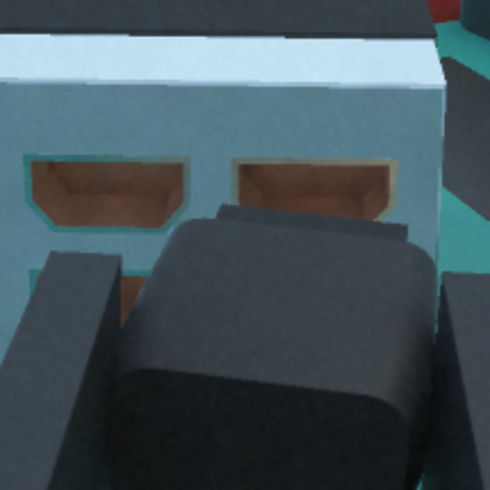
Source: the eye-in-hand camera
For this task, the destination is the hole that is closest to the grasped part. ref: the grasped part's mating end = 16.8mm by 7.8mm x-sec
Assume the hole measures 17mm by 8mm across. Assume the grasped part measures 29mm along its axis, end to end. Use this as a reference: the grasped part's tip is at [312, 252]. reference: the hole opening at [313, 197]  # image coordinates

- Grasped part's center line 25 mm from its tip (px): [265, 425]
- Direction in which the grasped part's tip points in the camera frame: [0.12, -0.25, 0.96]
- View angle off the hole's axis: 26.1°
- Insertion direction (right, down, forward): [-0.01, -0.26, 0.97]
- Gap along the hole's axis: 26 mm
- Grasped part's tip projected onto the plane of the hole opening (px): [313, 135]
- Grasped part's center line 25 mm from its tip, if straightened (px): [310, 428]
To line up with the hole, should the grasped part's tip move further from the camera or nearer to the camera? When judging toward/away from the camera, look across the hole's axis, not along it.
Further
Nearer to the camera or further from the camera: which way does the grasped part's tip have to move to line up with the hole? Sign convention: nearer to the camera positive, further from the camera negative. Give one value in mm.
-8
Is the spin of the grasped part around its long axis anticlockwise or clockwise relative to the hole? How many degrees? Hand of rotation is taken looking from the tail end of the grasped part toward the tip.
Clockwise, 2.5°
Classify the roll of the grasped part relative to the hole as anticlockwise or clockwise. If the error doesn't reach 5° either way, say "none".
none
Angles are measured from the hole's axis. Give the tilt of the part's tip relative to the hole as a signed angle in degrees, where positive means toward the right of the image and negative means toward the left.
+7.3°
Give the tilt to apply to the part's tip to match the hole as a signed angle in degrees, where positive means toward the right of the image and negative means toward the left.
-7.3°
